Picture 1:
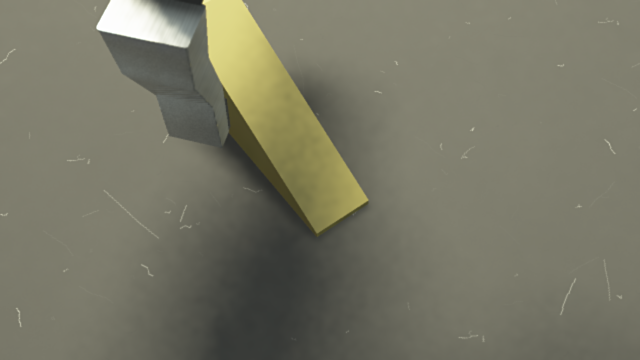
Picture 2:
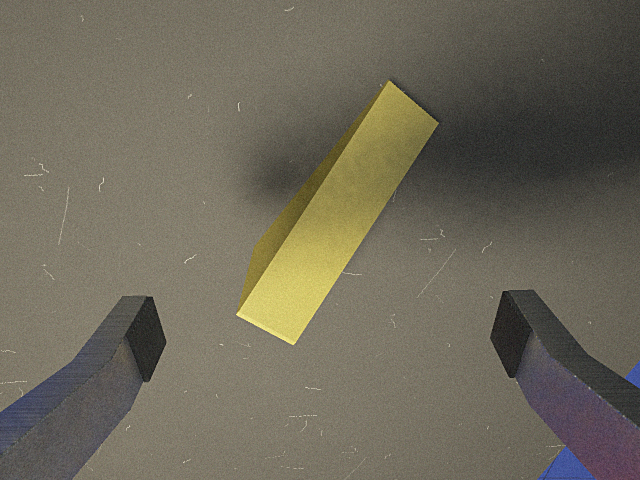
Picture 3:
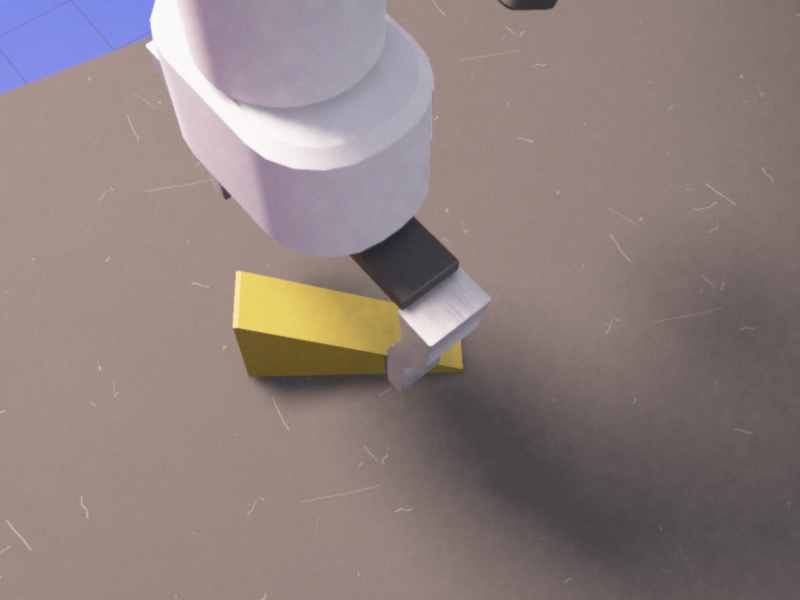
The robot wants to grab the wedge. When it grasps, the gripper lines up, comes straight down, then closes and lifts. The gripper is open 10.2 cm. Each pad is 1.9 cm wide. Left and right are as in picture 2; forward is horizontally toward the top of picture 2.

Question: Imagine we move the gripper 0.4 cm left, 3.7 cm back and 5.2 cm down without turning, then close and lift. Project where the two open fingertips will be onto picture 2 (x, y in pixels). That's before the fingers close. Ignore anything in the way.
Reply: (206, 302) and (426, 298)

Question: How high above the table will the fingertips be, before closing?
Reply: 2.1 cm

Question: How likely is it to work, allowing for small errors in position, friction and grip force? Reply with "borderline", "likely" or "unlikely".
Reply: unlikely
